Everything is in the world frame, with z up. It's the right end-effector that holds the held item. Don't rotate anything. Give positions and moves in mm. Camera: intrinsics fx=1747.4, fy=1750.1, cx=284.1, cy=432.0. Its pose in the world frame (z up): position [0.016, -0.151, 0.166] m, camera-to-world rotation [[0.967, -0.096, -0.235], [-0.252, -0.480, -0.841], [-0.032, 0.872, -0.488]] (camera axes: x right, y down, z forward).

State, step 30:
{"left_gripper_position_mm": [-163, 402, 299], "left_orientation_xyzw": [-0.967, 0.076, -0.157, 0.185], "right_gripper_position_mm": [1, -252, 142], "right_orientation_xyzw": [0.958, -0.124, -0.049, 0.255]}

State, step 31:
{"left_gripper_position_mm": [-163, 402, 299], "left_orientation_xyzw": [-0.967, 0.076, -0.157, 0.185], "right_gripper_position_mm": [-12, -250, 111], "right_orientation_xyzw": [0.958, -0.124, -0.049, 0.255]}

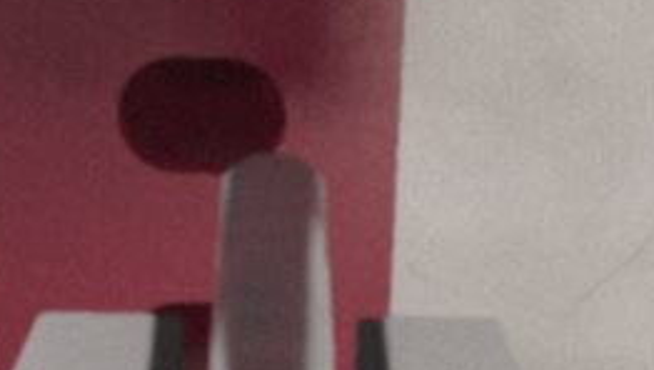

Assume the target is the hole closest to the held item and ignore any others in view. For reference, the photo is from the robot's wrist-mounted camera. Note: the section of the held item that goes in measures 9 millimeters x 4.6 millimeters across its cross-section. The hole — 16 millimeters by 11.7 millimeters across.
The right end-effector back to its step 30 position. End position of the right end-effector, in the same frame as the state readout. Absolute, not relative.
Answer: [1, -252, 142]
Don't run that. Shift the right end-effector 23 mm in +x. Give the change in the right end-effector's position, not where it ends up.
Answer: [23, 0, 0]
